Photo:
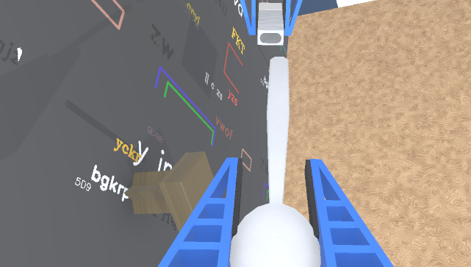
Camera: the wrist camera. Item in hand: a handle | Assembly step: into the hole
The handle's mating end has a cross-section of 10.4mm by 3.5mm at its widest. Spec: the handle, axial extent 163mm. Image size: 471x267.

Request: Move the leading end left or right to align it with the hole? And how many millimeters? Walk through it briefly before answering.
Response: Leading end at (279, 58), hole at (270, 38)
Gap along the axis ≈ 27.8 mm
Pushed straight in, it lands at (278, 38)
Its miss has a component of 7.7 px right
Scale that way ≈ 1.61 px/mm
Offset = 7.7 / 1.61 = 4.8 mm
Answer: Left, 4.8 mm
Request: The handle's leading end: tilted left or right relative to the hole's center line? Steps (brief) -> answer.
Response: Leading end at (279, 58)
50 mm back along its center line: (278, 101)
If it were straight, that would be at (281, 104)
The difference has a component of 3.1 px left
At about 2.09 px/mm, that's 3.1 / 2.09 = 1.5 mm
Its back end leans asin(1.5 / 50) = 2° that way, so its leading end points right
Answer: Right
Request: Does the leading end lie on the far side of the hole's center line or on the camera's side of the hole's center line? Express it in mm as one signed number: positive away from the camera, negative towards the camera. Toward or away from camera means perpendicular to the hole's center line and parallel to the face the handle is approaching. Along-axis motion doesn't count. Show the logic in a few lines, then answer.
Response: Leading end at (279, 58), hole at (270, 38)
Gap along the axis ≈ 27.8 mm
Pushed straight in, it lands at (278, 38)
Its miss has a component of 1.0 px away from the camera
Scale that way ≈ 1.56 px/mm
Offset = 1.0 / 1.56 = 0.6 mm
Answer: 0.6
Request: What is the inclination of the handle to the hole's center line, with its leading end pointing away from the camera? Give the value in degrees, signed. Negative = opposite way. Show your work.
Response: Leading end at (279, 58)
50 mm back along its center line: (278, 101)
If it were straight, that would be at (281, 104)
The difference has a component of 2.3 px towards the camera
At about 1.82 px/mm, that's 2.3 / 1.82 = 1.3 mm
Its back end leans asin(1.3 / 50) = 1° that way, so its leading end points away from the camera
Answer: 1
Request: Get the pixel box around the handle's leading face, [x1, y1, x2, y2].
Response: [273, 56, 284, 60]
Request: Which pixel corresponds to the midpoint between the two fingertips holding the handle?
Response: (273, 164)
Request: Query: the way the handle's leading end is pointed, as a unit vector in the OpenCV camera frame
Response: [0.05, -0.64, 0.77]
